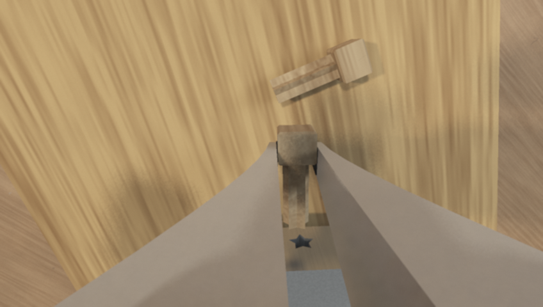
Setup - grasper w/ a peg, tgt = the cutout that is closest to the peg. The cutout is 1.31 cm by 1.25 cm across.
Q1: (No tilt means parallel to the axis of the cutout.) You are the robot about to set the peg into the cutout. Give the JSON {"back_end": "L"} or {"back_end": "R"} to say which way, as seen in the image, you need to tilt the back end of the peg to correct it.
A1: {"back_end": "R"}
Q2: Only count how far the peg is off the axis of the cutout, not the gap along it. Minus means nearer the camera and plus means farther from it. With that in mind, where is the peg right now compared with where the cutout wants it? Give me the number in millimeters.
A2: -2.9 mm
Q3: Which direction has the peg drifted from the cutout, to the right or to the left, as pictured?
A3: It has drifted to the left.
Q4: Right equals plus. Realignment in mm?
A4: 3.1 mm
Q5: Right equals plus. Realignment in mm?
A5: 3.1 mm
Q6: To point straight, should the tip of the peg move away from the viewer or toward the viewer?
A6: away
